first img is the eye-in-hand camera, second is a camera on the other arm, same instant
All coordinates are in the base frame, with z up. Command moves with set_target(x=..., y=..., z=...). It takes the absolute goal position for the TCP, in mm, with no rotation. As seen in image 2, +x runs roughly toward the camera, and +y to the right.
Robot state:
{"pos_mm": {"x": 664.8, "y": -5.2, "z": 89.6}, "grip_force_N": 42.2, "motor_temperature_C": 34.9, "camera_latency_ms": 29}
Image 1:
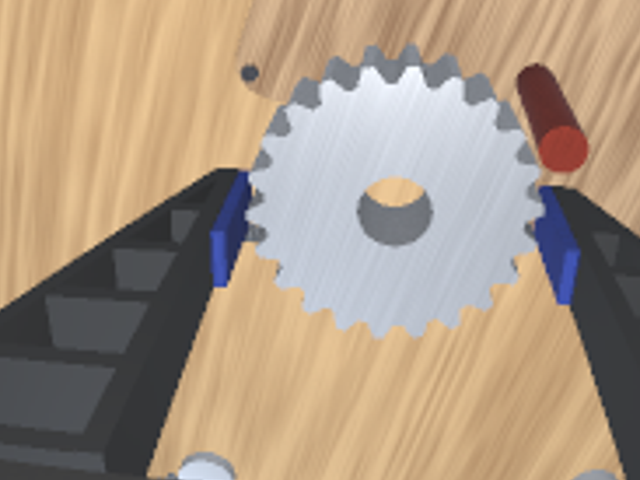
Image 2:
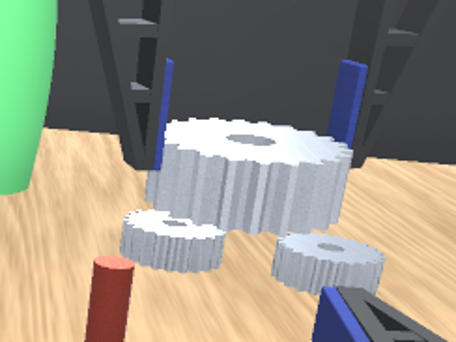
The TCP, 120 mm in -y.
set_target(x=664.8, y=-125.2, z=89.6)
